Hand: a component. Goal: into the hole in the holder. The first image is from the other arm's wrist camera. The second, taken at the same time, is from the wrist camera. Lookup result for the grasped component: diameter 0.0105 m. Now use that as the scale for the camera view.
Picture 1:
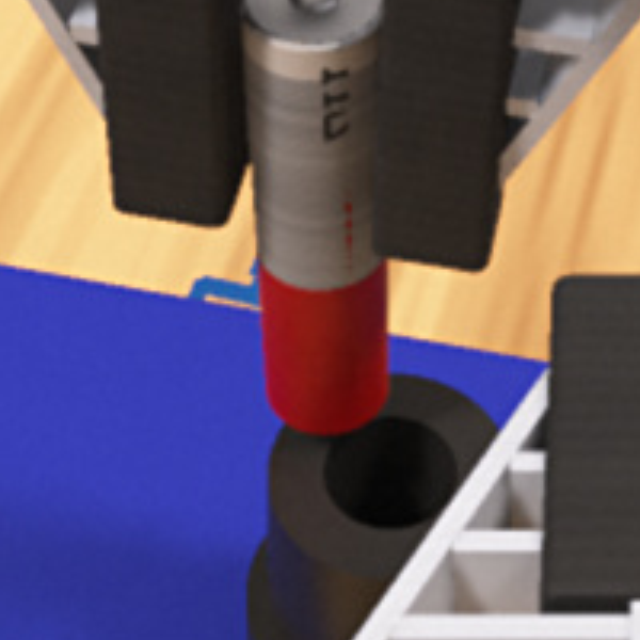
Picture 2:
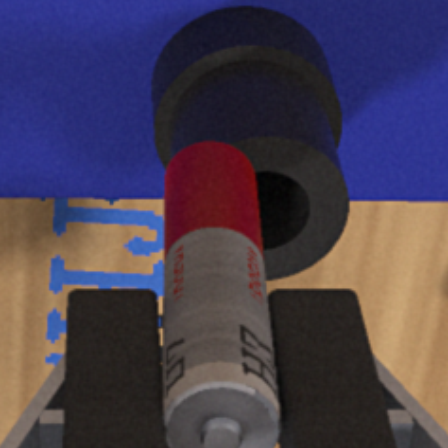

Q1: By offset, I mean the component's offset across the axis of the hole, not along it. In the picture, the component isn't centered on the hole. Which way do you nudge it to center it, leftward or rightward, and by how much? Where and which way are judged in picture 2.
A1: Rightward, 5.6 mm
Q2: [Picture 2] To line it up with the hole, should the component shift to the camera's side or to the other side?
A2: the other side
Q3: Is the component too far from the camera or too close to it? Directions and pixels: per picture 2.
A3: Too close to the camera, by 6.9 mm.
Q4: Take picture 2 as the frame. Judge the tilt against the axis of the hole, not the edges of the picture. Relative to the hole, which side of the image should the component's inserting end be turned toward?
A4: Left
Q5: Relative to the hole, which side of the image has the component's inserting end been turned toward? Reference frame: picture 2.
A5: Right
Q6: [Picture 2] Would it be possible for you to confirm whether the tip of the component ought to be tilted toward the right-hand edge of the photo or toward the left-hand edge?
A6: It ought to be tilted toward the left-hand edge.
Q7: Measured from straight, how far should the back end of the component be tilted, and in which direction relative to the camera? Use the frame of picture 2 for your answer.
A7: 3°, away from the camera
